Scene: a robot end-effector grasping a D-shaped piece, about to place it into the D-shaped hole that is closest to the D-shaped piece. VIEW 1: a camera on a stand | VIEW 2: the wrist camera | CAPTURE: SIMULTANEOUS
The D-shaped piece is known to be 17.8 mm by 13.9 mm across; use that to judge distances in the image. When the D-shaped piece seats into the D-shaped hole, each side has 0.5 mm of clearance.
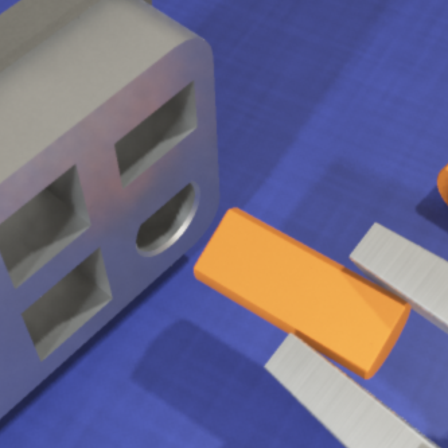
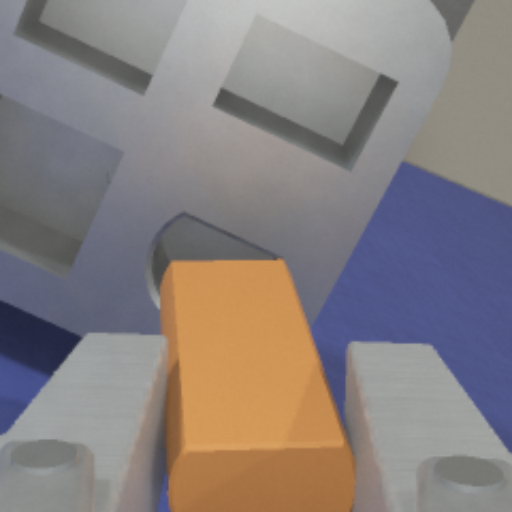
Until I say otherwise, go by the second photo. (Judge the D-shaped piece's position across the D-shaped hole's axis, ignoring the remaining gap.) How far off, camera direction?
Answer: 2.5 mm too close to the camera.
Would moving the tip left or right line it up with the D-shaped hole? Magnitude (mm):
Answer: Left, 2.0 mm
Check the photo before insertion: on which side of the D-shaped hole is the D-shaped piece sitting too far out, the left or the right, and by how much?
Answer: The right, 2.0 mm
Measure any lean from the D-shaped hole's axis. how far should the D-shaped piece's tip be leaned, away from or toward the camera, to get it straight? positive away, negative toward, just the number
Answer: +2°
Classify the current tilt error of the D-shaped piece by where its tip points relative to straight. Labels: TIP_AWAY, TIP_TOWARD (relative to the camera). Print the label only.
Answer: TIP_TOWARD
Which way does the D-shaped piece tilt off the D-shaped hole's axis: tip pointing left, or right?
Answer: Left
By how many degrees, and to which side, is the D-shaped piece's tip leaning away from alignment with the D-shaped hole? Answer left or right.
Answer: 7 degrees, left
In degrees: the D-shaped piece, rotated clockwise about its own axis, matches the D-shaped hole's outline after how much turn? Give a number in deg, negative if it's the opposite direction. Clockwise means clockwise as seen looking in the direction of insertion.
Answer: +24
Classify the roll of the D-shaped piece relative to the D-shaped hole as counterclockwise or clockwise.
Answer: Counterclockwise
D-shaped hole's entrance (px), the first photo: [168, 219]
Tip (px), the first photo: [216, 243]
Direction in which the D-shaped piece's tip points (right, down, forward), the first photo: [-0.80, -0.46, 0.39]
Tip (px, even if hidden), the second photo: [226, 294]
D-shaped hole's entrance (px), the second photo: [214, 272]
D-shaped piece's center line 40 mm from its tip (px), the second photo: [261, 479]
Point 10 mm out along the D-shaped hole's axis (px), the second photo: [210, 298]
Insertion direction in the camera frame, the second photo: [0.05, -0.26, 0.96]
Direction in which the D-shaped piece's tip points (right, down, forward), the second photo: [-0.07, -0.32, 0.95]
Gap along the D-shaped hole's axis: 13.8 mm
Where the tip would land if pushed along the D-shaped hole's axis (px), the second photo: [230, 258]
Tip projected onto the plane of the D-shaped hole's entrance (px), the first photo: [171, 208]
